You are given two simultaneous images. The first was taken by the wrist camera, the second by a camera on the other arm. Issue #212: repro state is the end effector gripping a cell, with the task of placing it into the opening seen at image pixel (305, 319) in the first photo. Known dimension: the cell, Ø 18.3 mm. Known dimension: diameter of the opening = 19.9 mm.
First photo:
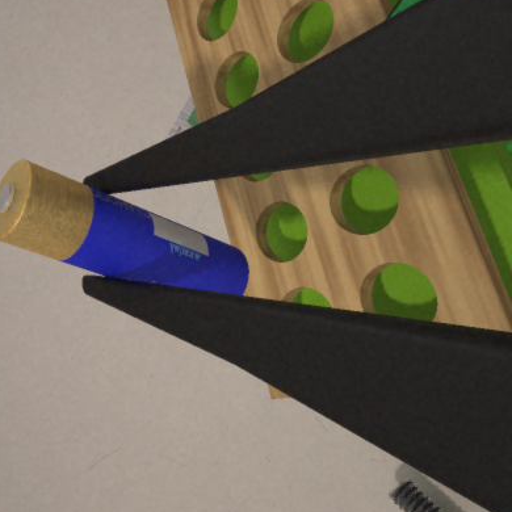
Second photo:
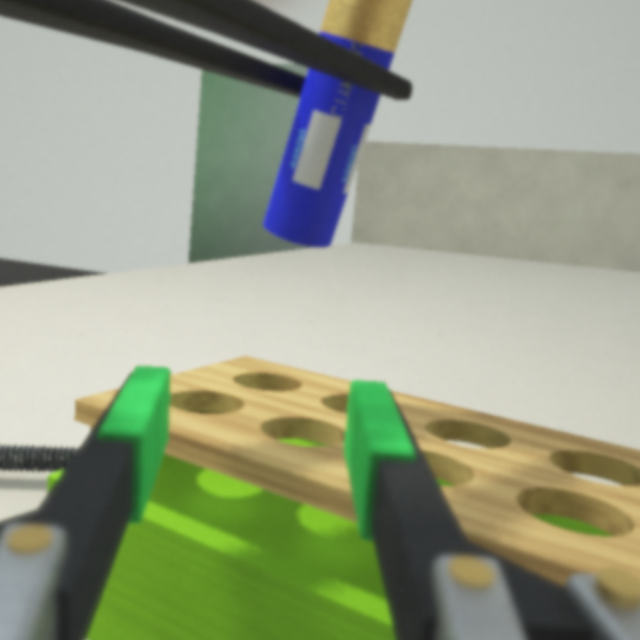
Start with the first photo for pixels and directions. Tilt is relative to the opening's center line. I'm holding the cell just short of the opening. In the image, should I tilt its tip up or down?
Up

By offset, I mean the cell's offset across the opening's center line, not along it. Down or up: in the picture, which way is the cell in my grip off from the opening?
up

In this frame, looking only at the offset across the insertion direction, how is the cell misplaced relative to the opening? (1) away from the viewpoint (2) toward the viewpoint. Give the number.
2

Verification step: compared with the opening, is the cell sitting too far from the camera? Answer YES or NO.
NO
